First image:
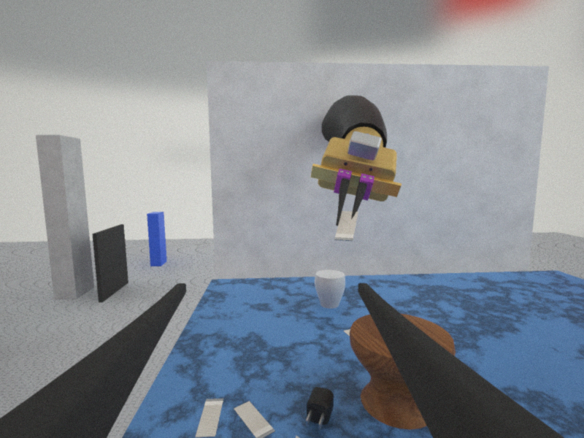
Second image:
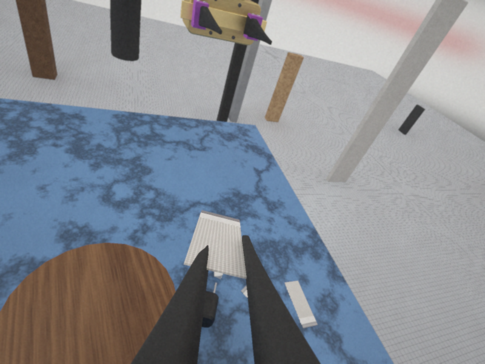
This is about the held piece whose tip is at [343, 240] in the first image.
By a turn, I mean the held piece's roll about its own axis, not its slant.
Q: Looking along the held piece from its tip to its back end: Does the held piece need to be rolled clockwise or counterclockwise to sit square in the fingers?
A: clockwise
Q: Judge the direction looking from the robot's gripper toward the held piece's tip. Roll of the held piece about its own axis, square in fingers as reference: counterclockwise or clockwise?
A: clockwise
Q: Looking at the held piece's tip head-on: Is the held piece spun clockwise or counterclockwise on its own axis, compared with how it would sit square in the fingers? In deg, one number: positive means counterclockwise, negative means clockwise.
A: 15
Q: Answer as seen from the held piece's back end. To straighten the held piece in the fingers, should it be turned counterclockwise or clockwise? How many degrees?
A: 15° counterclockwise
